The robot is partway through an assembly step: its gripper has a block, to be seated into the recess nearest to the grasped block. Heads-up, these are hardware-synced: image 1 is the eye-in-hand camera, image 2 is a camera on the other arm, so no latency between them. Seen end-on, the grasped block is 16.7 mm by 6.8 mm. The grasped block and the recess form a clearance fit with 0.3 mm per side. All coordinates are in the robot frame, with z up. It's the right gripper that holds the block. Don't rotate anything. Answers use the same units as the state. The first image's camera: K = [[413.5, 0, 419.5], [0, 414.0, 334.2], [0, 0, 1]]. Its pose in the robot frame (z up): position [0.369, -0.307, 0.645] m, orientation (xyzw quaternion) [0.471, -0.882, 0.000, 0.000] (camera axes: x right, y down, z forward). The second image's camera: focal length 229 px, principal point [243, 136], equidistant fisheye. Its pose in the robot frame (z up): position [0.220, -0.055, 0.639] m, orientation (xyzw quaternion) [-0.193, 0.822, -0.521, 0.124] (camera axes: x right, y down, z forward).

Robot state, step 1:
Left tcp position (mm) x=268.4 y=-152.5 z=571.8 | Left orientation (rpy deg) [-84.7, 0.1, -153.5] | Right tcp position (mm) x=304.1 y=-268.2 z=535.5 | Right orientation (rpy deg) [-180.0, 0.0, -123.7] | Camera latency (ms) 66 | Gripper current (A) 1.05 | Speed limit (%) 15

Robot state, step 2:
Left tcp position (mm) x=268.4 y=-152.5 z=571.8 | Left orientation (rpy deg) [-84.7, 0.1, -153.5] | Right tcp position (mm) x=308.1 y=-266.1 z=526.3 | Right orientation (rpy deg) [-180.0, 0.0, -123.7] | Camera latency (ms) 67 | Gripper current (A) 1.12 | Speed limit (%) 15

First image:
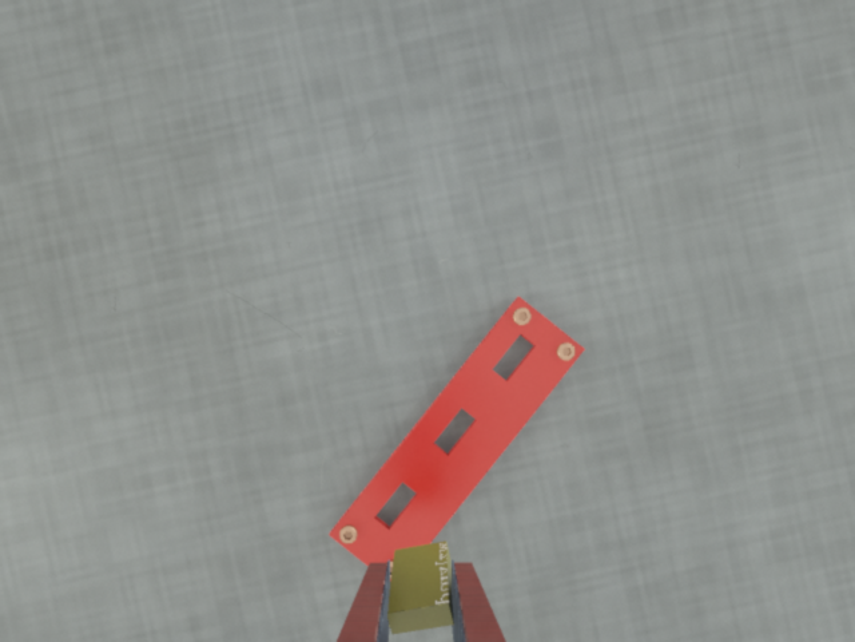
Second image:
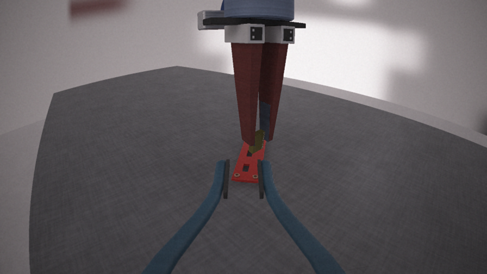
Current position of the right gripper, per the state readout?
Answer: x=308.1 y=-266.1 z=526.3

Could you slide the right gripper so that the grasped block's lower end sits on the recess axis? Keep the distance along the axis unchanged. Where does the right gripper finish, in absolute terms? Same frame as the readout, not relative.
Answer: x=318.0 y=-260.7 z=526.3
